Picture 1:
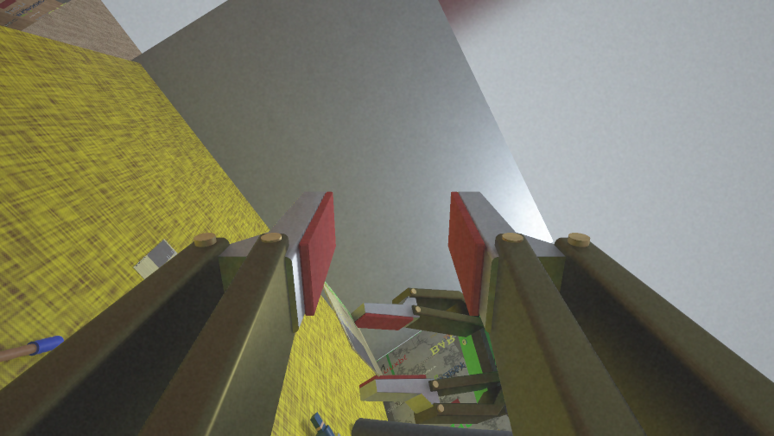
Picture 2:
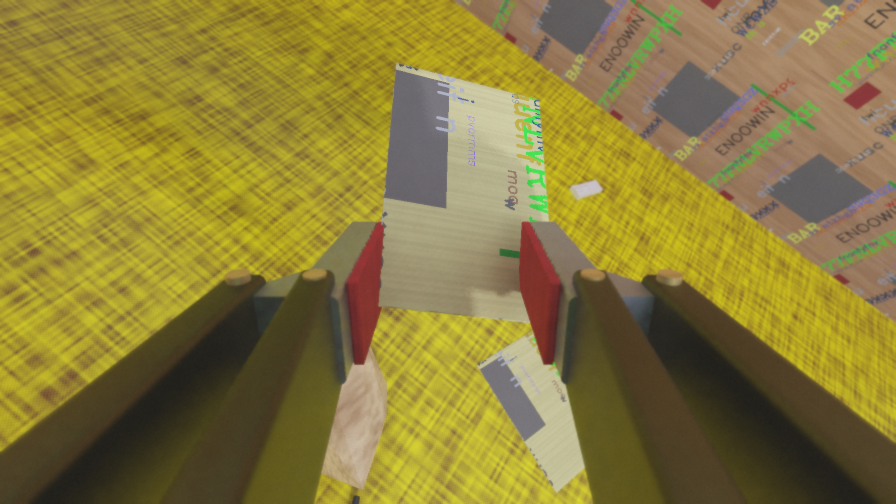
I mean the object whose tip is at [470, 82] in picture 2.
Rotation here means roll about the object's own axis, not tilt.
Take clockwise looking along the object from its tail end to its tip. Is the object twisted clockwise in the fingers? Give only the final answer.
Yes

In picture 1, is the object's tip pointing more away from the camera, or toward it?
Toward

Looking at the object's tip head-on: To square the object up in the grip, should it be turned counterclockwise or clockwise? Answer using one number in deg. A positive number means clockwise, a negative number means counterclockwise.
18

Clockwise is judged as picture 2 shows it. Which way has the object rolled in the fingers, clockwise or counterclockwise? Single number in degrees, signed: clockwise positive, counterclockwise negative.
18
